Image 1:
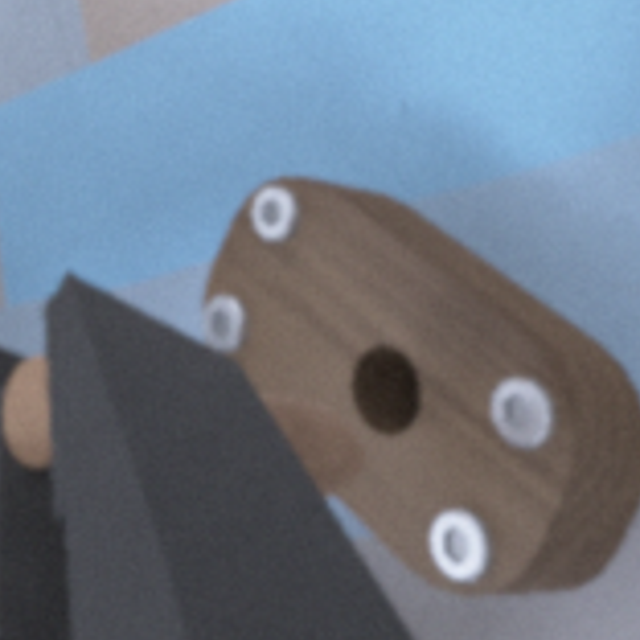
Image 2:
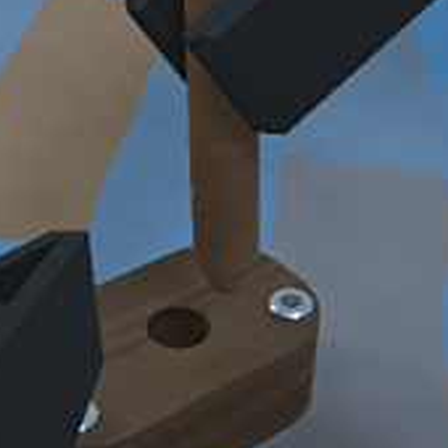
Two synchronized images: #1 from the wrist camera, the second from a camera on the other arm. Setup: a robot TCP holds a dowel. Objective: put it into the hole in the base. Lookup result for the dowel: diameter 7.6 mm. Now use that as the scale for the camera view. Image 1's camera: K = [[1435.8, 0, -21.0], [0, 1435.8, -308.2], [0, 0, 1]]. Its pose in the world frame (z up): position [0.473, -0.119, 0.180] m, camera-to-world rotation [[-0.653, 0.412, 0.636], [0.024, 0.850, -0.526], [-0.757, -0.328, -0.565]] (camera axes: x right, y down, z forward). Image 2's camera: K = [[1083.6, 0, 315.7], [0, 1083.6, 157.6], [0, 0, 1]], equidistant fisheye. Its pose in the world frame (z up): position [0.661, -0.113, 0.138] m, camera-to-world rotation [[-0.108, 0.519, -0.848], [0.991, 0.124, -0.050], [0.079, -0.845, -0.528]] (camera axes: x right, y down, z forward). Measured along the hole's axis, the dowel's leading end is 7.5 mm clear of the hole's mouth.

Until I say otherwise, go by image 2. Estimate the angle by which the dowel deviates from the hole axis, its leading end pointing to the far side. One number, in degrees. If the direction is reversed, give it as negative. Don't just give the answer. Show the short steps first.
Leading end at [226, 285]
20 mm back along its center line: [223, 136]
If it were straight, that would be at [232, 138]
The difference has a component of 2.2 px to the far side
At about 4.84 px/mm, that's 2.2 / 4.84 = 0.5 mm
Its tail end leans asin(0.5 / 20) = 1° that way, so its leading end points to the near side
Answer: -1
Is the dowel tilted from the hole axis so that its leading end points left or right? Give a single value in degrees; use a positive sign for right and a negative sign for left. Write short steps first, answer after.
Leading end at [226, 285]
20 mm back along its center line: [223, 136]
If it were straight, that would be at [232, 138]
The difference has a component of 9.1 px left
At about 9.35 px/mm, that's 9.1 / 9.35 = 1.0 mm
Its tail end leans asin(1.0 / 20) = 3° that way, so its leading end points right
Answer: 3
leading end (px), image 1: [348, 455]
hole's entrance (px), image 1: [385, 389]
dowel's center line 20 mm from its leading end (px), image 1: [202, 434]
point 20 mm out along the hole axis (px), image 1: [249, 377]
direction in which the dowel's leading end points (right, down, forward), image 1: [0.75, 0.38, 0.55]
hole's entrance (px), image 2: [178, 327]
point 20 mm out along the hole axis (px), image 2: [179, 191]
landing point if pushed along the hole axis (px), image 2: [224, 332]
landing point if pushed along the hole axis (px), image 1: [397, 457]
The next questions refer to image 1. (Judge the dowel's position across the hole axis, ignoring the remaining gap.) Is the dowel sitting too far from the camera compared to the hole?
No
